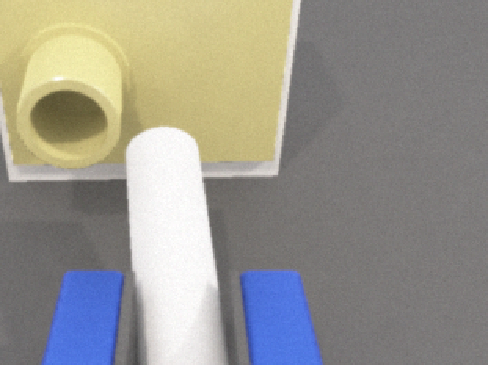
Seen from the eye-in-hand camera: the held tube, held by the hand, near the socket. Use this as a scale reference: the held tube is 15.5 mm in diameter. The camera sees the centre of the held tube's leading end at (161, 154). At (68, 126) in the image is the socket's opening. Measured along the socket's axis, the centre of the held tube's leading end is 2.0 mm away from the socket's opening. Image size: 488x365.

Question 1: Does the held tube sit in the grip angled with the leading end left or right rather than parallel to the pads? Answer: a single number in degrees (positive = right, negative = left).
-5
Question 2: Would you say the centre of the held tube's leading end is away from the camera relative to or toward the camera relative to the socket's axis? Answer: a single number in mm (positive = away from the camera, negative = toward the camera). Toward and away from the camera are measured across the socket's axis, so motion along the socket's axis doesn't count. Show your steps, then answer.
Leading end at (161, 154), socket at (68, 126)
Gap along the axis ≈ 2.0 mm
Pushed straight in, it lands at (161, 149)
Its miss has a component of 18.9 px away from the camera
Scale that way ≈ 4.13 px/mm
Offset = 18.9 / 4.13 = 4.6 mm
=> 4.6
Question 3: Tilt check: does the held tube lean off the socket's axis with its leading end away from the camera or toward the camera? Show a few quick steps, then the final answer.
If it were straight, the held tube would be seen about 32° from end-on
It's seen about 46° from end-on
Its back end leans 46 - 32 = 14° away from the camera, so its leading end points toward the camera
=> toward
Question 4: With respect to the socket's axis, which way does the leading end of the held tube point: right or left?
left
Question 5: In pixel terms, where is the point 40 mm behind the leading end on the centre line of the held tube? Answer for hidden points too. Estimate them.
(178, 315)
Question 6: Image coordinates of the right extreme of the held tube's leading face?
(197, 154)
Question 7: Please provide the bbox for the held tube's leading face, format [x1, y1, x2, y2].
[125, 127, 197, 178]
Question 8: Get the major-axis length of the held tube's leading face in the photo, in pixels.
72 px
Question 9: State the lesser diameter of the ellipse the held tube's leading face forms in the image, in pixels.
51 px
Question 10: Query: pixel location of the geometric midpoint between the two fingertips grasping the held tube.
(182, 301)
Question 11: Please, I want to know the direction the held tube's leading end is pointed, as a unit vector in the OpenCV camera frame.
[-0.09, -0.82, 0.56]
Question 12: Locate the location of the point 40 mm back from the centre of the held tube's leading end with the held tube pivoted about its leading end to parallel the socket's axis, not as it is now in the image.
(170, 281)
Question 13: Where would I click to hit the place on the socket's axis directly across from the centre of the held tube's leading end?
(68, 131)
